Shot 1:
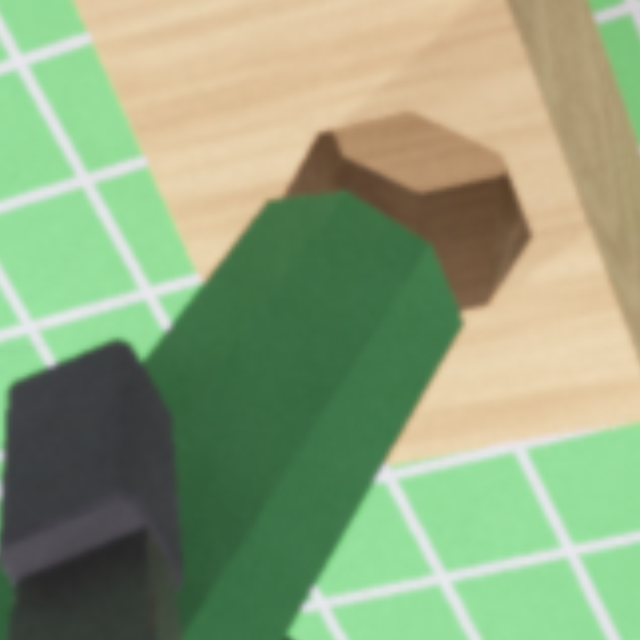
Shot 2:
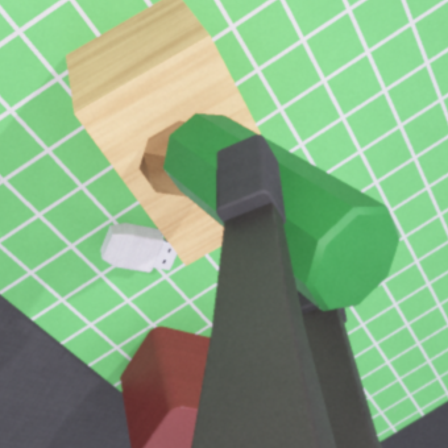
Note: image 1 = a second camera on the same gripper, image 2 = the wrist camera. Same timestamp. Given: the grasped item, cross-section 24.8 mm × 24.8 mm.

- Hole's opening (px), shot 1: (403,220)
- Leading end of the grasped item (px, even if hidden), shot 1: (353,283)
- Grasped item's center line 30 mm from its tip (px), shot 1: (229,469)
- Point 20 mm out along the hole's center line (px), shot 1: (383,332)
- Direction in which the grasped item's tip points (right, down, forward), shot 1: [0.46, -0.44, 0.77]
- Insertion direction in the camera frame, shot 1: [0.20, -0.40, 0.89]
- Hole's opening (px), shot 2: (183,160)
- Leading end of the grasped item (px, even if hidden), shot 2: (200,151)
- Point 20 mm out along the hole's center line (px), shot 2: (197,194)
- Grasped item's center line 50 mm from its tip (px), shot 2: (300,221)
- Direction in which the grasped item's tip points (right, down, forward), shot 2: [-0.51, -0.36, 0.78]
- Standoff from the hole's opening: 5.5 mm
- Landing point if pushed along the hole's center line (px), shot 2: (196,143)
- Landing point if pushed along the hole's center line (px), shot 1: (360,254)
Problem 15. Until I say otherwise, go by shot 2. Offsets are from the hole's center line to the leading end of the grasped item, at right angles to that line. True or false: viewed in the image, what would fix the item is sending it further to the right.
False
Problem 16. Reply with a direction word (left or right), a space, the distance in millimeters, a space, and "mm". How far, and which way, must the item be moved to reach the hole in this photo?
left 5.9 mm
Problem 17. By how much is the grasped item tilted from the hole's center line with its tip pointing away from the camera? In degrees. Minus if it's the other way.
0.1
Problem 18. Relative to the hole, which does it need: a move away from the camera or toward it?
away
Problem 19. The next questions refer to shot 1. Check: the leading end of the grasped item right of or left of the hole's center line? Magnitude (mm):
Left, 4.0 mm
